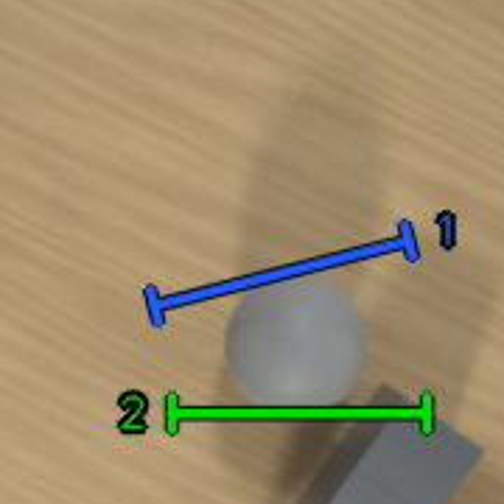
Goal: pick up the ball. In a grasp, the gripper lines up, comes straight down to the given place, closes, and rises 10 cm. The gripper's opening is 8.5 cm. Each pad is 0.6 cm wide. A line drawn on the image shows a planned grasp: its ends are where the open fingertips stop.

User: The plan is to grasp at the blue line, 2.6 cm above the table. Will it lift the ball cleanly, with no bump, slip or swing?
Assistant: No.
